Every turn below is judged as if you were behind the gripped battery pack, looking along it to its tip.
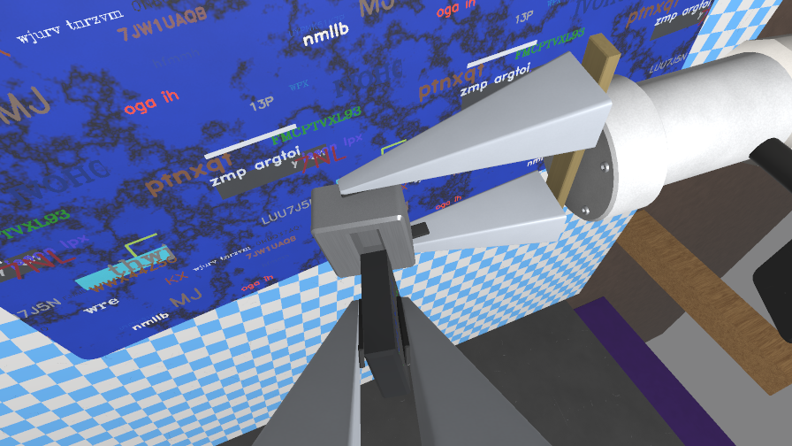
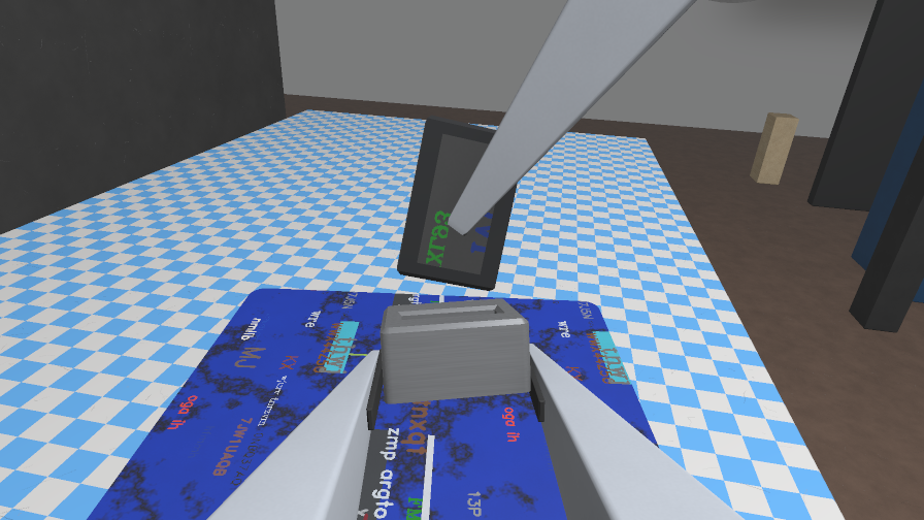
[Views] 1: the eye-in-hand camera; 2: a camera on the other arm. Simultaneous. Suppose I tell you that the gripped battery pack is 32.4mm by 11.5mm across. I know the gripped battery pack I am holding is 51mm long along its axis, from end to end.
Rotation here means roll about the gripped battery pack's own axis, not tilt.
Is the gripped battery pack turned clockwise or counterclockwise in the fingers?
counterclockwise
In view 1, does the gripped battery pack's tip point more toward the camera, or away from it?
away
